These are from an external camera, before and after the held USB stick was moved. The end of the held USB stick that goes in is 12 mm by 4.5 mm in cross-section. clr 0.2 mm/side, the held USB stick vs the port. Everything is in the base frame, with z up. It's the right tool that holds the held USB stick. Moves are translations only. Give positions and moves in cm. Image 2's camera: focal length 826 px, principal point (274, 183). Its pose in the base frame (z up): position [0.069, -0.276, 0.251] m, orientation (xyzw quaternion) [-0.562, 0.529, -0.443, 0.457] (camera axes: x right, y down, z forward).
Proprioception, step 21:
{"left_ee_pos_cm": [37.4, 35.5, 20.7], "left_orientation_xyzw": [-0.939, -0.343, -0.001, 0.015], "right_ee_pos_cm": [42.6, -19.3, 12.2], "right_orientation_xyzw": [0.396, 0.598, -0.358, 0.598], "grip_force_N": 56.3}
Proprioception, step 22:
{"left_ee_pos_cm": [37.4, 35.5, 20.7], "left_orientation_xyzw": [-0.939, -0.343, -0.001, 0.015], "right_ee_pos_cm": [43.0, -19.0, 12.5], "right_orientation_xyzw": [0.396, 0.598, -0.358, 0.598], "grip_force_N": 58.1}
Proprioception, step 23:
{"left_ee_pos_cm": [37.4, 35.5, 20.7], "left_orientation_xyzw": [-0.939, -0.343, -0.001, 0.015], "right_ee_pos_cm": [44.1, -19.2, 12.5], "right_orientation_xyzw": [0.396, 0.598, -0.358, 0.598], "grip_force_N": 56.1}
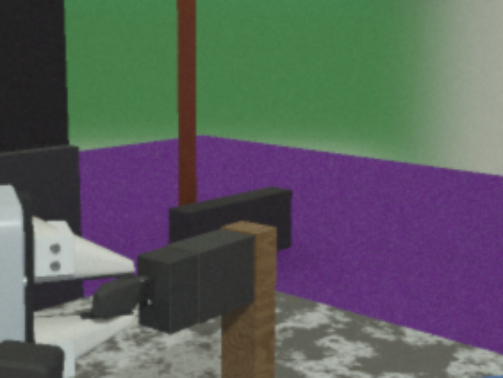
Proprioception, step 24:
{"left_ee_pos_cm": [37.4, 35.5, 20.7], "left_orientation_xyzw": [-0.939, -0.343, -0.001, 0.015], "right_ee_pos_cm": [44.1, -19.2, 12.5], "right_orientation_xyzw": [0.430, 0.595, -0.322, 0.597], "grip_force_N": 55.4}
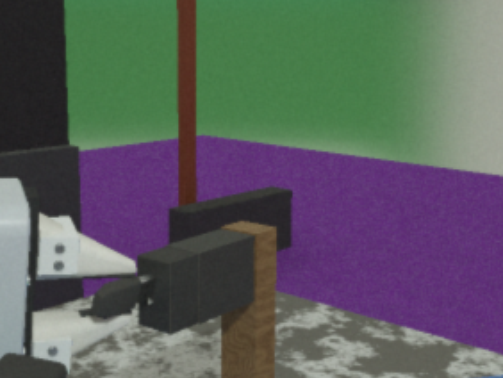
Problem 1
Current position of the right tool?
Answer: [44.1, -19.2, 12.5]
